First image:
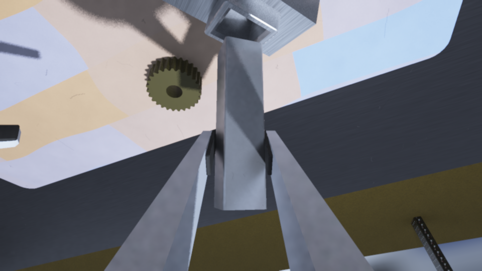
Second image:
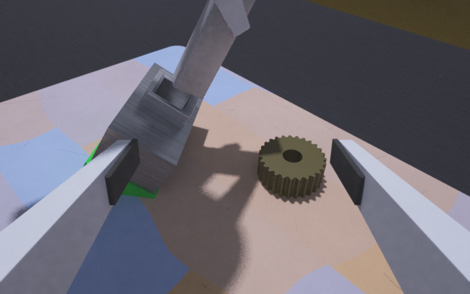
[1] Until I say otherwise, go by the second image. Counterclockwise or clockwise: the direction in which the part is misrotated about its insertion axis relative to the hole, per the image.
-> counterclockwise
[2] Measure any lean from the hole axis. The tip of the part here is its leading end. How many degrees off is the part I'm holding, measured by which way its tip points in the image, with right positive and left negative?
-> 6°
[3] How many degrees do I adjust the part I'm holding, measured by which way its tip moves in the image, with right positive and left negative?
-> -6°
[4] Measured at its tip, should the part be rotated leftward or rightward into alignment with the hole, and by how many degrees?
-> Leftward, 6°
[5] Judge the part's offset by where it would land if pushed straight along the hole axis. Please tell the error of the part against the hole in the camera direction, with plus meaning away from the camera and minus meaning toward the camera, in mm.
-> +4.3 mm
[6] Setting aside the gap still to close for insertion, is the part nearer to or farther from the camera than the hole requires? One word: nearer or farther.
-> farther
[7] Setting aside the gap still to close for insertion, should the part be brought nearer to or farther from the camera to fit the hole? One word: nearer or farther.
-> nearer
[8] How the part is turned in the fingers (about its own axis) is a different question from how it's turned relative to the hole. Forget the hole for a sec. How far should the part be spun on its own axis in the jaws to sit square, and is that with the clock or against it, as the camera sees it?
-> 17 degrees against the clock
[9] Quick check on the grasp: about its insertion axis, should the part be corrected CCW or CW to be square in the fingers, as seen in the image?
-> CCW
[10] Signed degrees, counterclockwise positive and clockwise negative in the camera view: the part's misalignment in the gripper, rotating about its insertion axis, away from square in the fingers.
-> -17°
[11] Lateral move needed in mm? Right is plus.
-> -4.6 mm
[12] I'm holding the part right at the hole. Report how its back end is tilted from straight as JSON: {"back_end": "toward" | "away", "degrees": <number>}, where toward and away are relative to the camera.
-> {"back_end": "away", "degrees": 10}
